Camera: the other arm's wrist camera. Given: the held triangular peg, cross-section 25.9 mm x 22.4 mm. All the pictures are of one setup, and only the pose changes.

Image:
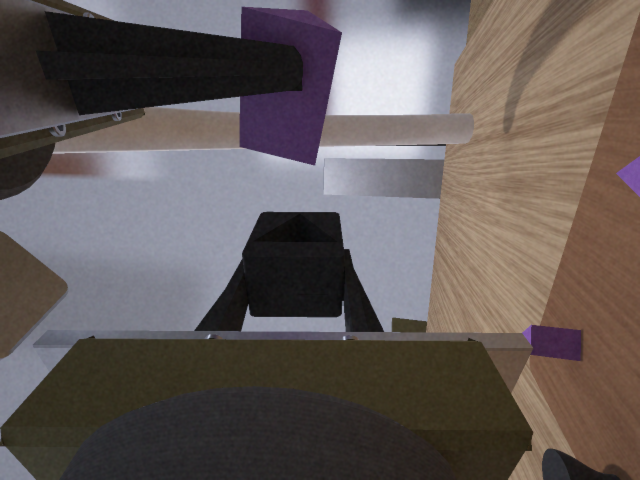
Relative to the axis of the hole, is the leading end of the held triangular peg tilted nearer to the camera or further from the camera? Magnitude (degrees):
further, 17 degrees
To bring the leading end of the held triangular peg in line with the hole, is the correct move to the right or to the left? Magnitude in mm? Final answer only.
right, 4.0 mm
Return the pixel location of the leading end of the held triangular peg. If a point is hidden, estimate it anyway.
(282, 146)

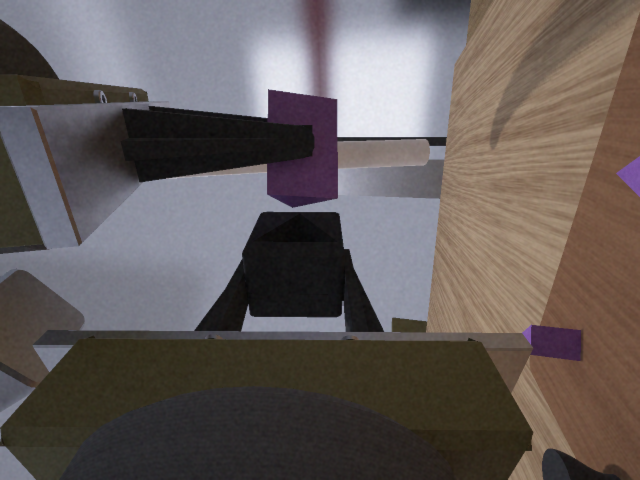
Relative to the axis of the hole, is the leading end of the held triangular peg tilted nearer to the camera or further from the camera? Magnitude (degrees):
nearer, 32 degrees
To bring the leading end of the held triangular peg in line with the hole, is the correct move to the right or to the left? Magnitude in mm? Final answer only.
left, 1.3 mm
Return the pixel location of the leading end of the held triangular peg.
(299, 200)
